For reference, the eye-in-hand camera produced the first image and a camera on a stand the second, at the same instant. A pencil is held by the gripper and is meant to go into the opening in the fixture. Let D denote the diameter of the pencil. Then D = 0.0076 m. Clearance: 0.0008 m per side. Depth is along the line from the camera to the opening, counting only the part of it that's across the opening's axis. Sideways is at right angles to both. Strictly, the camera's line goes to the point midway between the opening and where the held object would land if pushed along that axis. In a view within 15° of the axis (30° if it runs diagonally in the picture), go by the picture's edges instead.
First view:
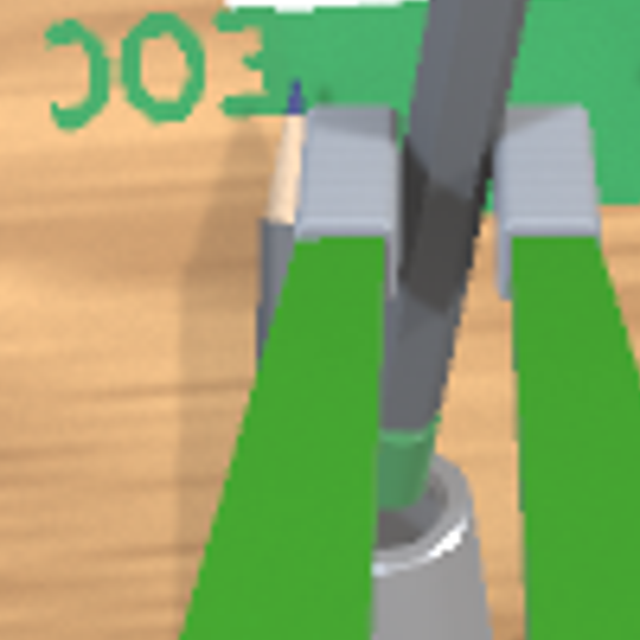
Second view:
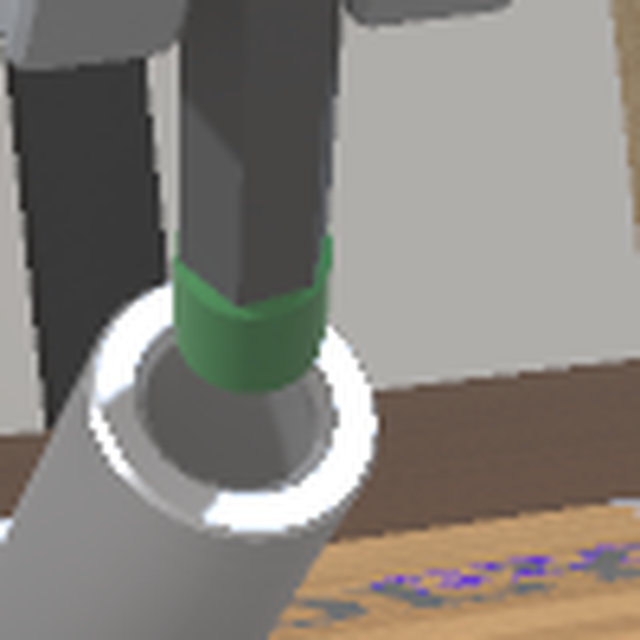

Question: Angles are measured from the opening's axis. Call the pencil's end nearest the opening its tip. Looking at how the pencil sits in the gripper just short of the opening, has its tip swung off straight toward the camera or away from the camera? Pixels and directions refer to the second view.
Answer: Its tip has swung 10° away from the camera.
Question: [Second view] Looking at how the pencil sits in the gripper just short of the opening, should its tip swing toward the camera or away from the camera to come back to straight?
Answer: Its tip should swing 10° toward the camera.
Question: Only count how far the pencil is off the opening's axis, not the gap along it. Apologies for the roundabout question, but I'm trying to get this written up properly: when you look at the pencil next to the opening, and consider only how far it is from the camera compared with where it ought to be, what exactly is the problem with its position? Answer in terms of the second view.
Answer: It's too far from the camera
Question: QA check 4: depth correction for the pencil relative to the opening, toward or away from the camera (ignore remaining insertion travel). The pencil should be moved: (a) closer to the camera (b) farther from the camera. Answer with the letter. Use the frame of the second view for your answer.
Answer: a
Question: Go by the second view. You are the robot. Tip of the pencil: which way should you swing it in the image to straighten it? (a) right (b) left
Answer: b
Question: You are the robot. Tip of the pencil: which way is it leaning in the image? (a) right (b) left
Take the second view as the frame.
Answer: a
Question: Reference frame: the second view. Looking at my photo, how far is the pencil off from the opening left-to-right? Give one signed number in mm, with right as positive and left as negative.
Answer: -1.0 mm
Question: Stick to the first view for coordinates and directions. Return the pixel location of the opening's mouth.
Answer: (389, 503)
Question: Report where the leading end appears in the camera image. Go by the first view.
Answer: (382, 485)
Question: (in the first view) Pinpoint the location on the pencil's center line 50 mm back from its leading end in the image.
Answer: (474, 24)
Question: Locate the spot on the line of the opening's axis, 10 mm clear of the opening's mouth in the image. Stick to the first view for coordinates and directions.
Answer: (375, 425)
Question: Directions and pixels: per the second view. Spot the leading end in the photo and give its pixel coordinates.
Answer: (250, 335)
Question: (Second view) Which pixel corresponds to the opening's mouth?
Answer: (235, 402)
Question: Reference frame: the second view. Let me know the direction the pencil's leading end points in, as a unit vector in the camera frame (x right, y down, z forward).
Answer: [0.08, 0.49, 0.87]
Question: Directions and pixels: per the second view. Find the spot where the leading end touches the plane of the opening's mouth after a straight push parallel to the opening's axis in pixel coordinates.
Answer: (228, 375)
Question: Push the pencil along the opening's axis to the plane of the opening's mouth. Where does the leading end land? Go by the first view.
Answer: (388, 517)
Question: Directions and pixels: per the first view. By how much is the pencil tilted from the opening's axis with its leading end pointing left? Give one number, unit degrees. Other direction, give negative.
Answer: 15
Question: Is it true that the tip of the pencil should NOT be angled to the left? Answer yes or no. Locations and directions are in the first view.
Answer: yes
